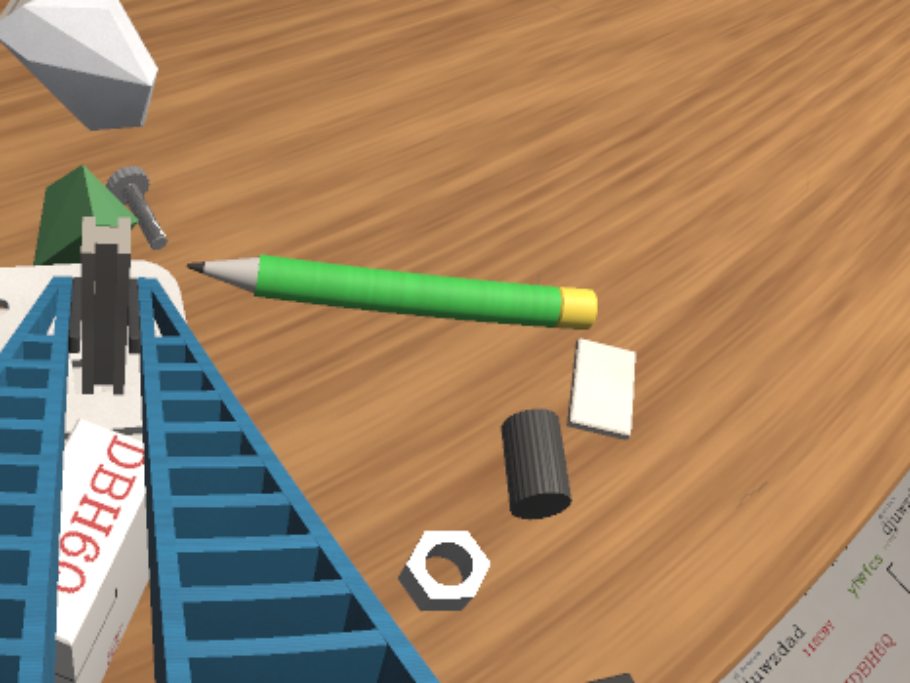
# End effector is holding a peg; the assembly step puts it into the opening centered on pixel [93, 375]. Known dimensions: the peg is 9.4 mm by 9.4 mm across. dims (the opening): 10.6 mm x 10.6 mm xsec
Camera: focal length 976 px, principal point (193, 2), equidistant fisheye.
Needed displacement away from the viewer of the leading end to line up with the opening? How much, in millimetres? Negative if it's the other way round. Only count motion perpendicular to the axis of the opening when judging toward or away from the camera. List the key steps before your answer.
Leading end at (103, 377), opening at (93, 375)
Gap along the axis ≈ 24.9 mm
Pushed straight in, it lands at (103, 430)
Its miss has a component of 55.2 px toward the viewer
Scale that way ≈ 3.28 px/mm
Offset = 55.2 / 3.28 = 16.8 mm
So: 16.8

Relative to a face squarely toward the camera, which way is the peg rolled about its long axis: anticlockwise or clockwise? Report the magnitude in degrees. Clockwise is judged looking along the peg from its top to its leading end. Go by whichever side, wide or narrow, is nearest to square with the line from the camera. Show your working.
Across its leading end, its midline runs from (82, 377) to (123, 378)
Square to the camera, that would run from (82, 377) to (123, 378)
So it's rolled about 0°
So: 0°

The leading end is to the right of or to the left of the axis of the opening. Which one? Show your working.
Leading end at (103, 377), opening at (93, 375)
Gap along the axis ≈ 24.9 mm
Pushed straight in, it lands at (103, 430)
Its miss has a component of 9.4 px to the right
Scale that way ≈ 3.94 px/mm
Offset = 9.4 / 3.94 = 2.4 mm
So: right
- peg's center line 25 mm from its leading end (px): (104, 313)
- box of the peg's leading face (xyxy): [82, 360, 124, 395]
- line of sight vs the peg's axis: 33°
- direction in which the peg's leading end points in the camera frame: [-0.08, 0.82, 0.56]
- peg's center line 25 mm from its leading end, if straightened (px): (103, 314)
